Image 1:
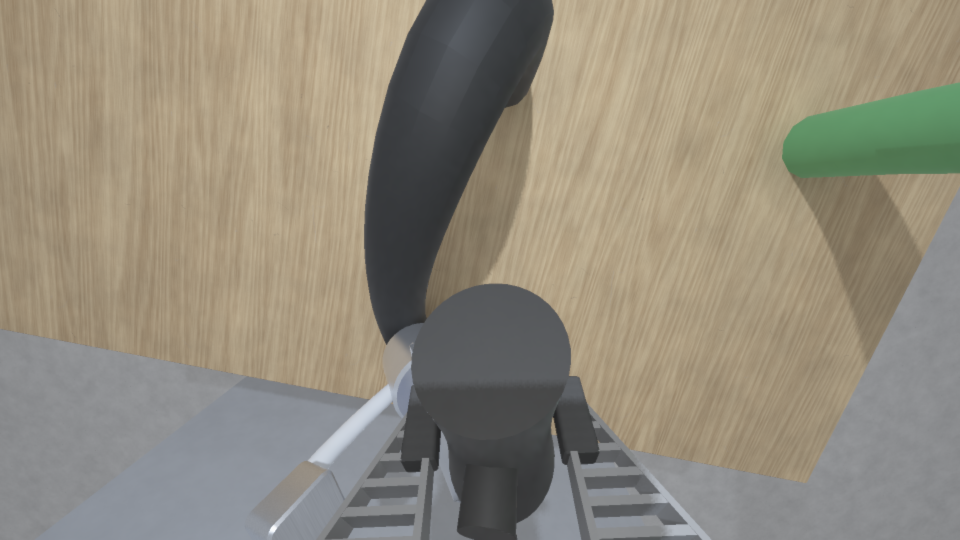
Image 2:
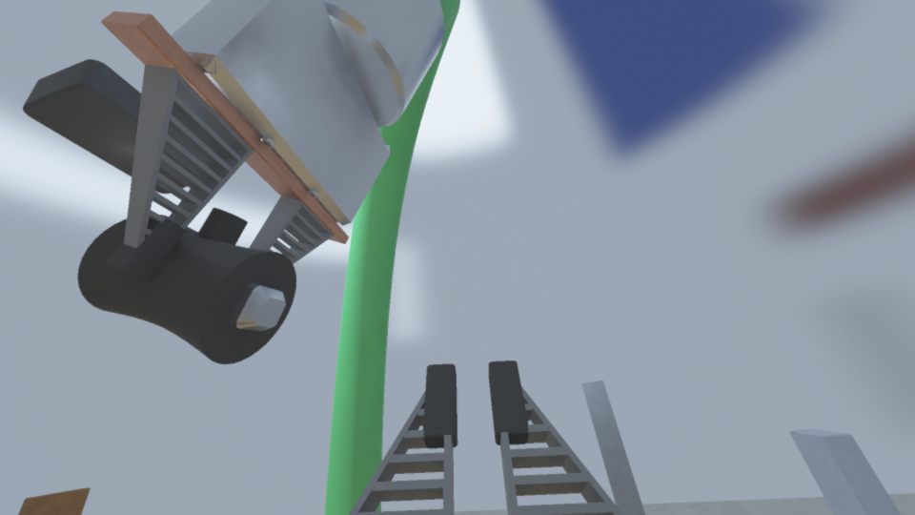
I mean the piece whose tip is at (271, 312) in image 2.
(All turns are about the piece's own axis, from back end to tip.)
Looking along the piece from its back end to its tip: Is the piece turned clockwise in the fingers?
Yes
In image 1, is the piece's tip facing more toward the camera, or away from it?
Away
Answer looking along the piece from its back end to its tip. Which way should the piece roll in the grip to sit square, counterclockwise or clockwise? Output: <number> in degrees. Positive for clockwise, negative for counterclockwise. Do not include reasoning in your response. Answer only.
-7.7
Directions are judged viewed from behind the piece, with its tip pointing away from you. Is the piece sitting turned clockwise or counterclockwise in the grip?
Clockwise
